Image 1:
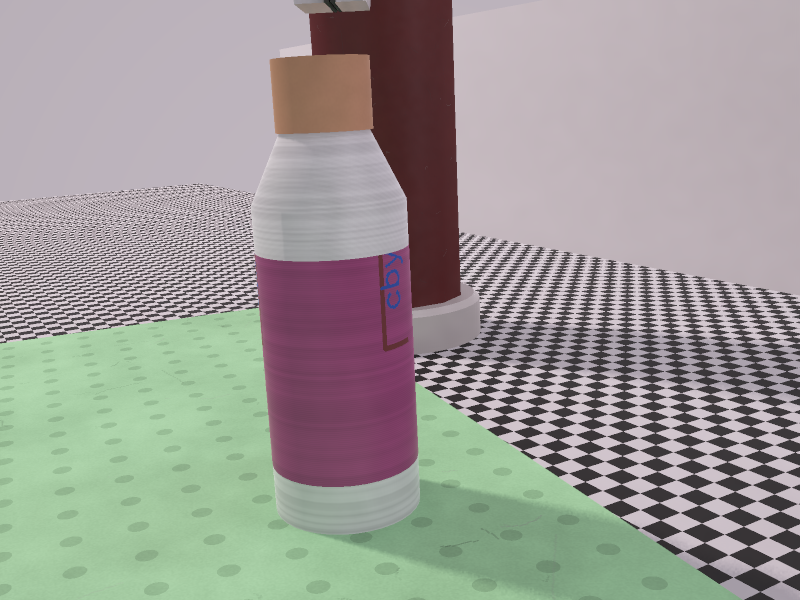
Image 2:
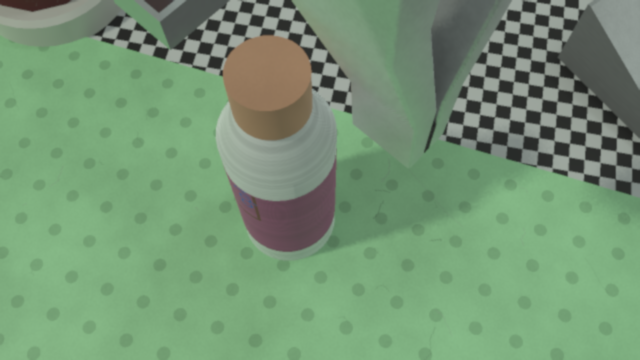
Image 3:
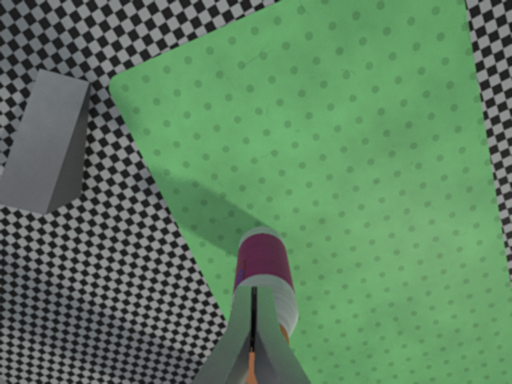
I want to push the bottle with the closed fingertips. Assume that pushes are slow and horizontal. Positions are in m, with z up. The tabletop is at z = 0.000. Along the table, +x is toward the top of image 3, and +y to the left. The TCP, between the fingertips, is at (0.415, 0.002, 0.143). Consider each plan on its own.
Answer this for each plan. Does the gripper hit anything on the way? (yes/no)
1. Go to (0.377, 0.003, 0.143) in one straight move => no
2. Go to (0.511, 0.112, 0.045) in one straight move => no
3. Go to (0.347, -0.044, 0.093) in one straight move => yes
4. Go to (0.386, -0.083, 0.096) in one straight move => no
